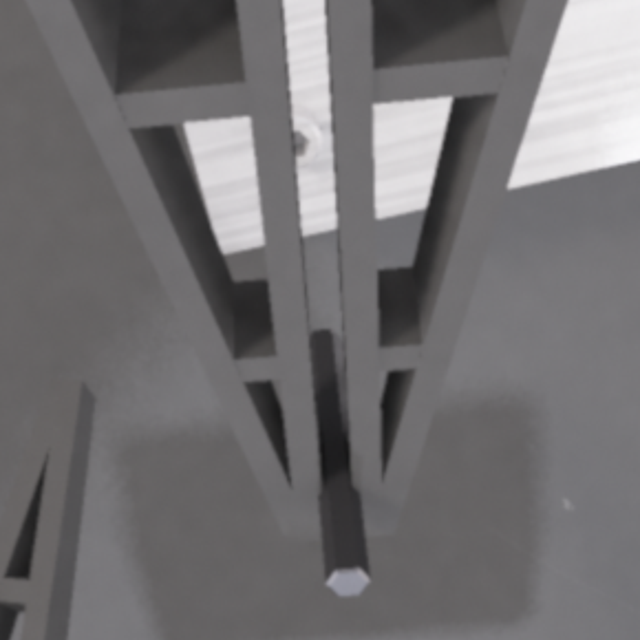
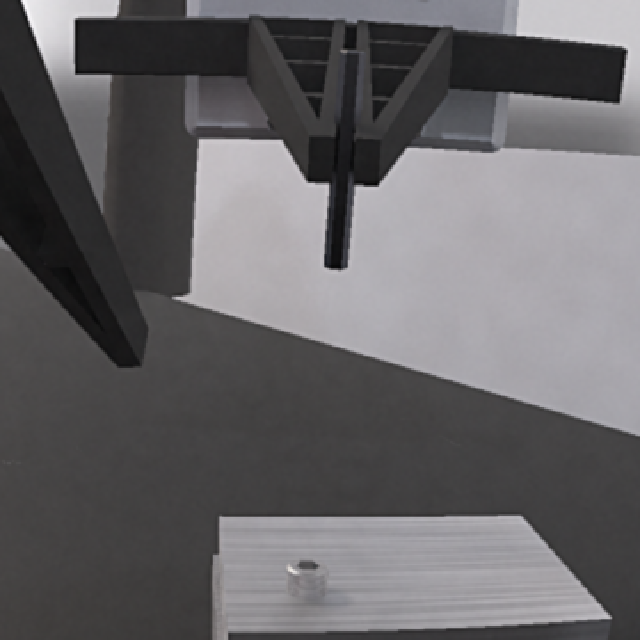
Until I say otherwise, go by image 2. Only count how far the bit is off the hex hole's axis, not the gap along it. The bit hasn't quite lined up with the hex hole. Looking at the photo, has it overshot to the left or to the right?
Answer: It has overshot to the right.

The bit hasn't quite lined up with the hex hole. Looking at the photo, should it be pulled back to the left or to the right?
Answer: It should be pulled back to the left.

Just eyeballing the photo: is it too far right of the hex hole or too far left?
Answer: It's too far right.

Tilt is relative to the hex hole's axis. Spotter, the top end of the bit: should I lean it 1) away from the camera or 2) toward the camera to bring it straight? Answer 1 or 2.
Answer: 1

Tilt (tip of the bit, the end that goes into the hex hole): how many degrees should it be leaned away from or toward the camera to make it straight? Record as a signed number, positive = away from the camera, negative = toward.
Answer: -9°

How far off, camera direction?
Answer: 1.3 mm too close to the camera.

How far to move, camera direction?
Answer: 1.3 mm away from the camera.
